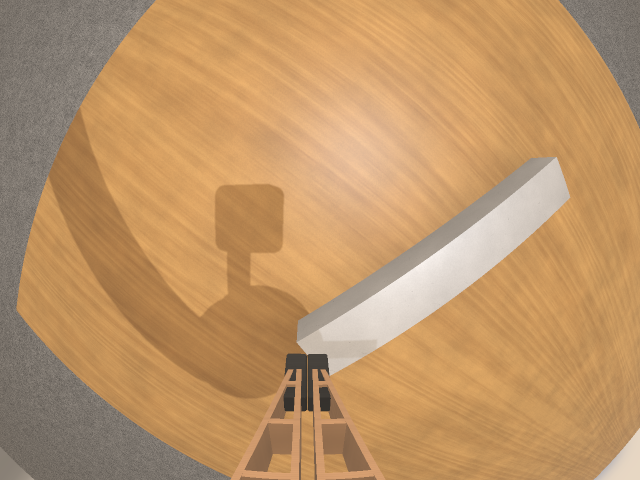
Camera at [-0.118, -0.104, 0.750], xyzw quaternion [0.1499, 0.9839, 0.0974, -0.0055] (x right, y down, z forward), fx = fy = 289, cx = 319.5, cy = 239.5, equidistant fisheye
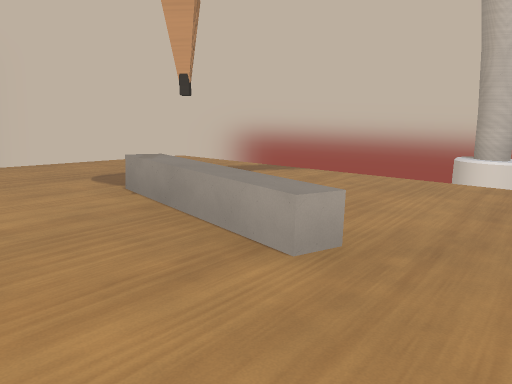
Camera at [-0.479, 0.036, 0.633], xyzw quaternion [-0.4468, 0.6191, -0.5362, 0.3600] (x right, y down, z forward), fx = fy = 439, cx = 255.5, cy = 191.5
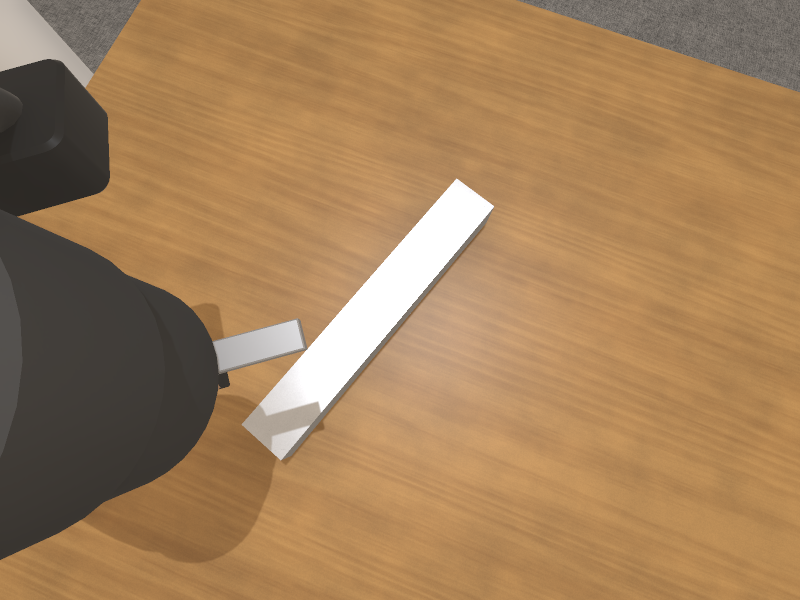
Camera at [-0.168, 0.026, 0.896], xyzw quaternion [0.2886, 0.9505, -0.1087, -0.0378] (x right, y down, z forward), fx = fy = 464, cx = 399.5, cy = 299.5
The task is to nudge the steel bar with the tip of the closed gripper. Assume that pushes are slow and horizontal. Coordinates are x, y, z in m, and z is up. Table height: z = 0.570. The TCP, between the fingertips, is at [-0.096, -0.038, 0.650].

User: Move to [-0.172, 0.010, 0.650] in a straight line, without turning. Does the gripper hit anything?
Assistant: No.
